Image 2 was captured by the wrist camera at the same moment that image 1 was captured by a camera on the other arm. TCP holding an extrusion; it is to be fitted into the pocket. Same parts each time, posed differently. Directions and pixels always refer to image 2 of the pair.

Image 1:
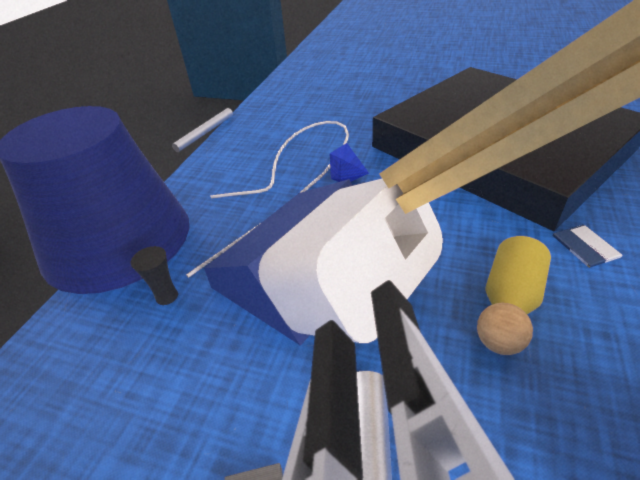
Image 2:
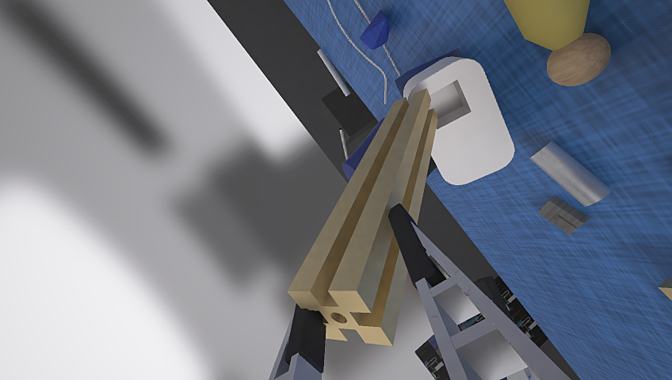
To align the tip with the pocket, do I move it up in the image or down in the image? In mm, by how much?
Up, 2.8 mm
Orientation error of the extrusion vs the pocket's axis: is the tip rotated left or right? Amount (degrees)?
Right, 11°
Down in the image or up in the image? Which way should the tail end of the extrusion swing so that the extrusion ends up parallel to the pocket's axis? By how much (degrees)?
Up, 10°
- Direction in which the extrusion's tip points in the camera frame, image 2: [0.36, -0.58, 0.73]

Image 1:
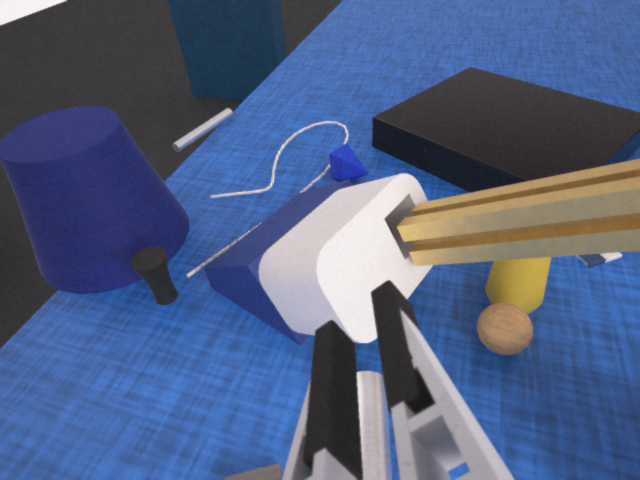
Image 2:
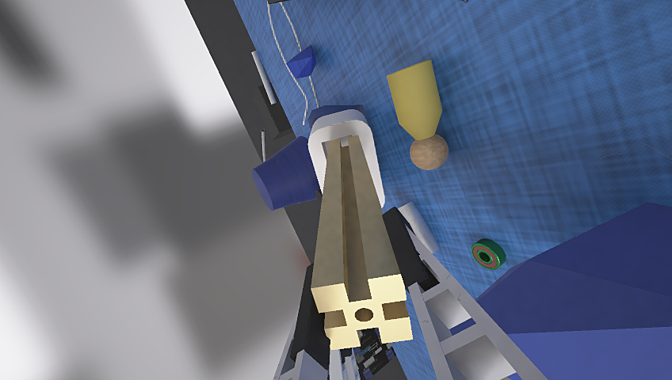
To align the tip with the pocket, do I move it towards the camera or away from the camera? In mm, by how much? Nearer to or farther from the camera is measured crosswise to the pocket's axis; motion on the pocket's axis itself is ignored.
Away, 1.0 mm
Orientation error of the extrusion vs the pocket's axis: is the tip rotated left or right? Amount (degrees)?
0°
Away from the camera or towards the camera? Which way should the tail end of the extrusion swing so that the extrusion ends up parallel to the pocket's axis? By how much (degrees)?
Away, 3°
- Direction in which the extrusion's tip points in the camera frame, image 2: [0.03, -0.41, 0.91]

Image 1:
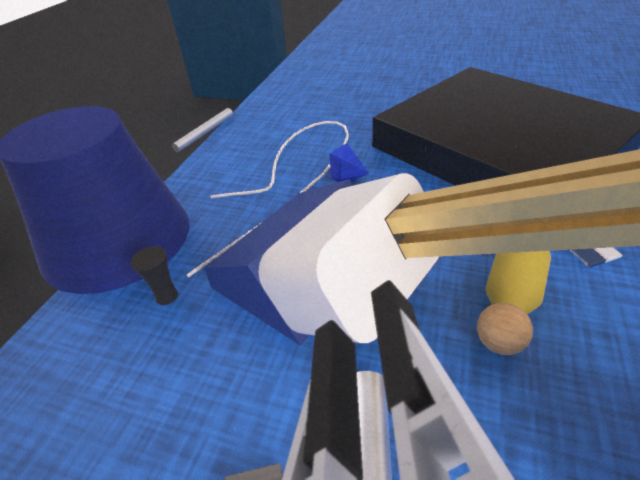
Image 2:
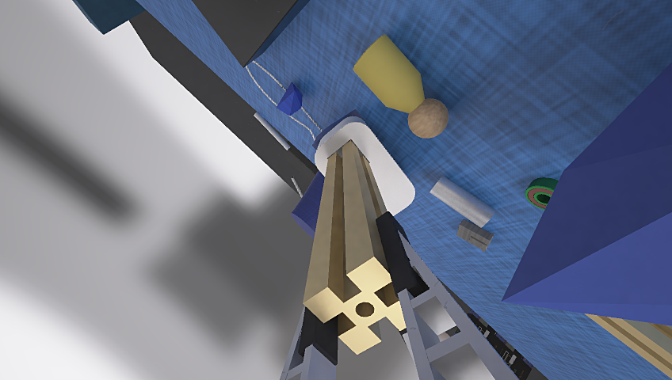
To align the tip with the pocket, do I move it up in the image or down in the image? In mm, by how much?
0.0 mm
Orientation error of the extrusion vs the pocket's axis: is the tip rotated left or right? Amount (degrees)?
0°
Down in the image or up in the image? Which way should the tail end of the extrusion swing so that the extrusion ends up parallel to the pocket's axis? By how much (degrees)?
0°
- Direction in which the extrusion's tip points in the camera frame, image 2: [0.04, -0.36, 0.93]

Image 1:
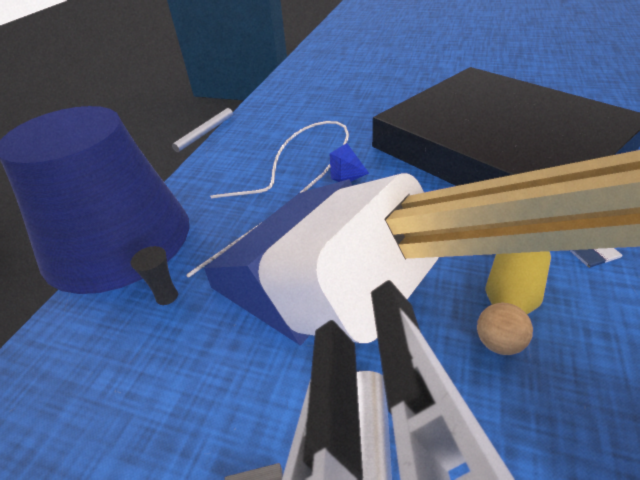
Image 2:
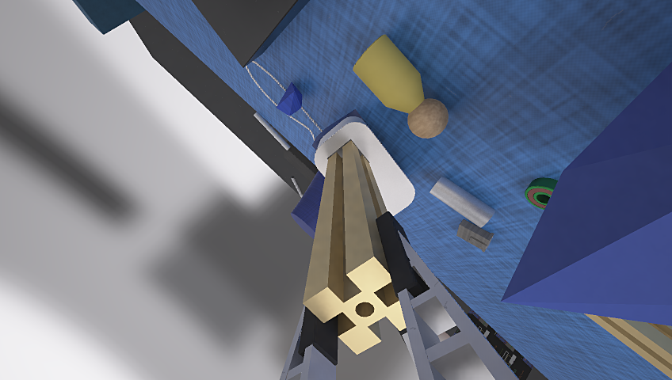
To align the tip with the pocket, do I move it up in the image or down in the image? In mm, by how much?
0.0 mm
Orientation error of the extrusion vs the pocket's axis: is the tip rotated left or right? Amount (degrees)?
0°
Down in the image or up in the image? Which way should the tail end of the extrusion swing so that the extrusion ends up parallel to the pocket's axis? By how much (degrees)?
0°
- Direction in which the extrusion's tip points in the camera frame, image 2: [0.04, -0.36, 0.93]

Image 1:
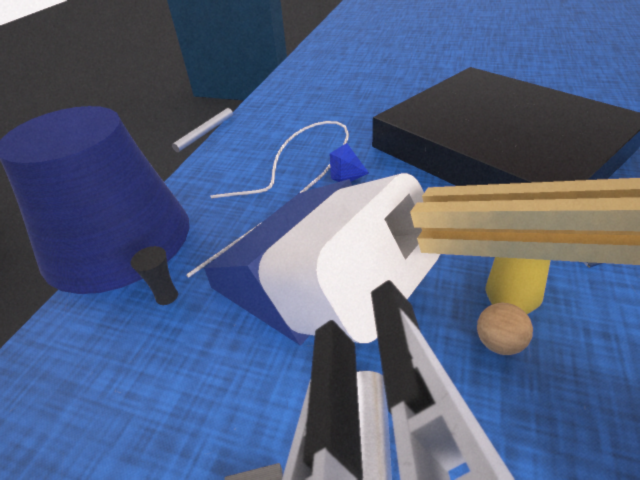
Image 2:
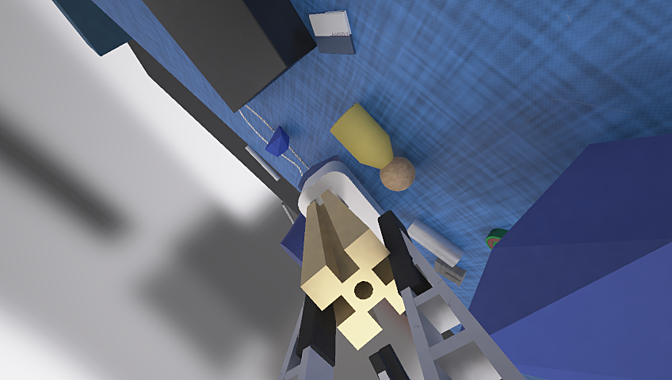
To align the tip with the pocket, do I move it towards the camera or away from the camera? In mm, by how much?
Away, 0.7 mm
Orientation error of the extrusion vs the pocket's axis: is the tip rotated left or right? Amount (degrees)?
Left, 4°
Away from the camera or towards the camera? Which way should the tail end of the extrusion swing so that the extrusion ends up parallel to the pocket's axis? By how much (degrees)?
Away, 13°
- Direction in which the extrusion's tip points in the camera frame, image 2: [-0.06, -0.08, 0.99]

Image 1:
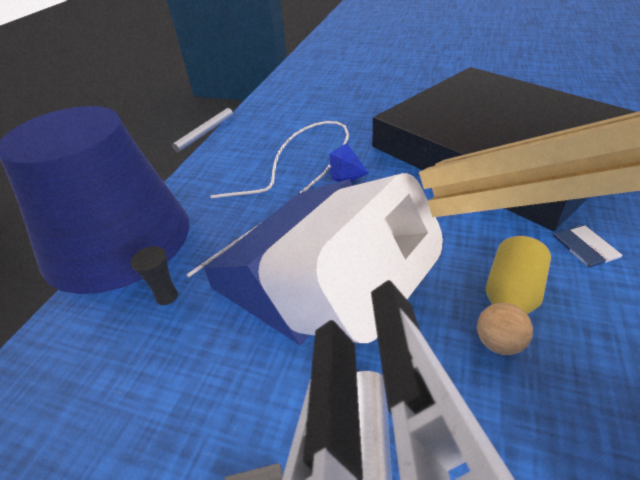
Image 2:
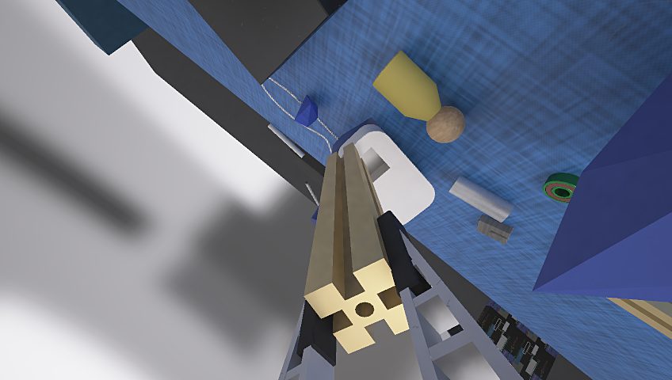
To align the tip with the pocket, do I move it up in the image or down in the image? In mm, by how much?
Down, 6.7 mm
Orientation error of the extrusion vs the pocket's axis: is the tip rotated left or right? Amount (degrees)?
0°
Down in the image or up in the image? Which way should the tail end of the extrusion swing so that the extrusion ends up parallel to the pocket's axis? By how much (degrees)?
0°
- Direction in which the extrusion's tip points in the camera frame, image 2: [0.04, -0.35, 0.94]
